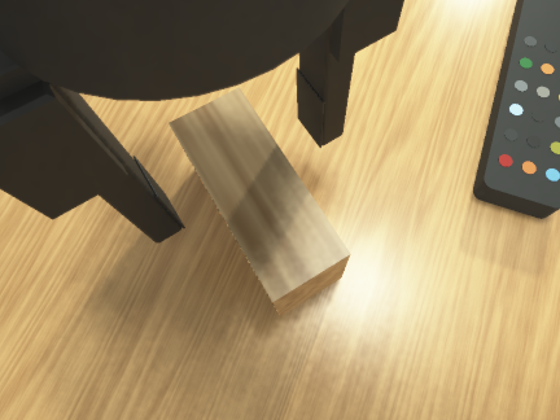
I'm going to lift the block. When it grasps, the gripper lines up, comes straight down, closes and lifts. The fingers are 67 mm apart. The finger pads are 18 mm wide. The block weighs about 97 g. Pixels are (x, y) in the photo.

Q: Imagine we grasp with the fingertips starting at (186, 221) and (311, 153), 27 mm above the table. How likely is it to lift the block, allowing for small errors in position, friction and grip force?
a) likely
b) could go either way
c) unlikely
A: a
